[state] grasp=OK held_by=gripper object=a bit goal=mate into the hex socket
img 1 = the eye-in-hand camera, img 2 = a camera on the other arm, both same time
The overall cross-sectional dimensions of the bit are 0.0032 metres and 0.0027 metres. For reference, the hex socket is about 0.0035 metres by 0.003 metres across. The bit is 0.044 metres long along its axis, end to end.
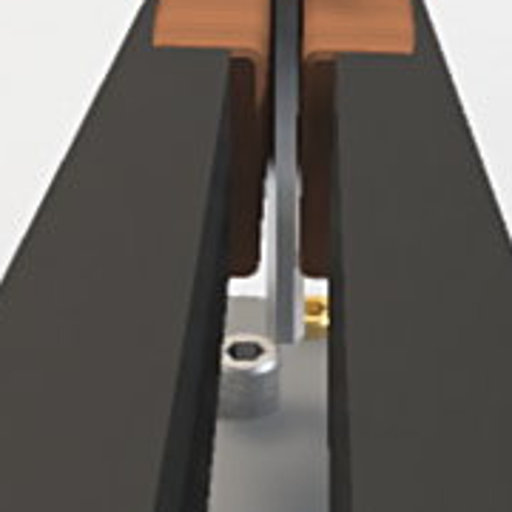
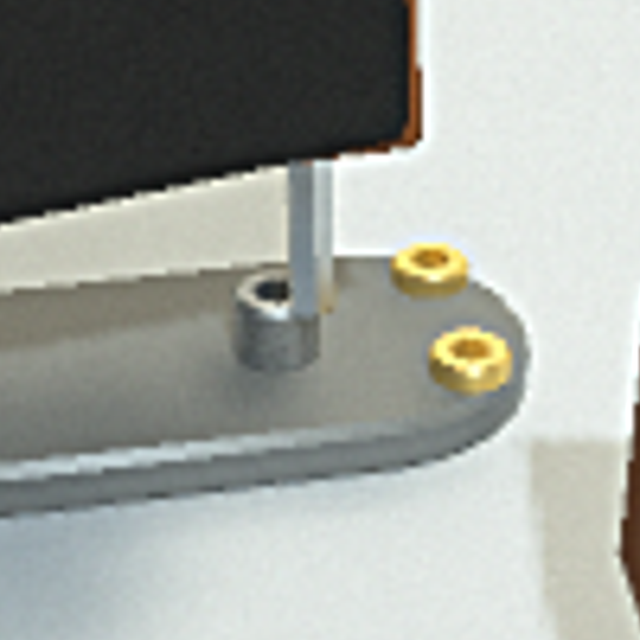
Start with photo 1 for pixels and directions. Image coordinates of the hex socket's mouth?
(245, 350)

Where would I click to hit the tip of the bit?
(285, 337)

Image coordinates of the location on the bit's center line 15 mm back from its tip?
(286, 176)

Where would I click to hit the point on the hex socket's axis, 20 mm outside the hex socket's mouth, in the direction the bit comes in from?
(247, 130)

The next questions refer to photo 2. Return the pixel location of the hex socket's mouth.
(275, 289)

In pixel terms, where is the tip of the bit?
(312, 308)

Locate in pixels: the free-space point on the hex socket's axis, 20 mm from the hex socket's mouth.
(265, 13)

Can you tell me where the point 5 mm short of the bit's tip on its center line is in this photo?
(310, 242)

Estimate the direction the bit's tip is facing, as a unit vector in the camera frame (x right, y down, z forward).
[0.01, 0.82, 0.58]

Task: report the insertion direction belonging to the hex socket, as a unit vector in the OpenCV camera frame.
[0.00, 0.81, 0.59]

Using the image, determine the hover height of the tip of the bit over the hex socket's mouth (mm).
0

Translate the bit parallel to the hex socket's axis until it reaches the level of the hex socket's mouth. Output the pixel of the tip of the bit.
(312, 310)

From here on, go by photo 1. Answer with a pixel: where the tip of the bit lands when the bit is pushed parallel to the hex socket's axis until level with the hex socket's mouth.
(285, 338)

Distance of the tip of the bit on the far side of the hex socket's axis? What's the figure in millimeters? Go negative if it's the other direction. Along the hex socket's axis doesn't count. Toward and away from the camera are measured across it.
2

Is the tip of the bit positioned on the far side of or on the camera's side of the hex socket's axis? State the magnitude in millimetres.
2 mm to the far side

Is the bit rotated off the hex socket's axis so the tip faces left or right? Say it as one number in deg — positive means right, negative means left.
1

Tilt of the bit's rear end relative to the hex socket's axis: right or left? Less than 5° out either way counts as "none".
none

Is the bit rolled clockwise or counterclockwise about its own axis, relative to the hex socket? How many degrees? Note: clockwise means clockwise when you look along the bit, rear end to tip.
Unclear from this view: somewhere between 4° clockwise and 29° counterclockwise. A closer look or another angle would help.

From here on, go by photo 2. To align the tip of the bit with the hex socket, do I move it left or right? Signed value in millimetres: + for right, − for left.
-2

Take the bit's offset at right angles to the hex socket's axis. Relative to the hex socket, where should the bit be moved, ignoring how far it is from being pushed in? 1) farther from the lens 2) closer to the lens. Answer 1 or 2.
1
